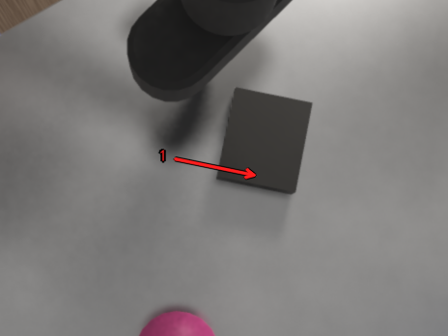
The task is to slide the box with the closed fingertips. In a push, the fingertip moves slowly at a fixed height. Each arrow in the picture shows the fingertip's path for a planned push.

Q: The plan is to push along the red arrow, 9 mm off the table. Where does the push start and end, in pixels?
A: From [175, 159] to [254, 175]

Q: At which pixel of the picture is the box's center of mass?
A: [263, 141]

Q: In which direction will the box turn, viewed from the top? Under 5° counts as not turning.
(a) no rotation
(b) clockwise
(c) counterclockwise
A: c
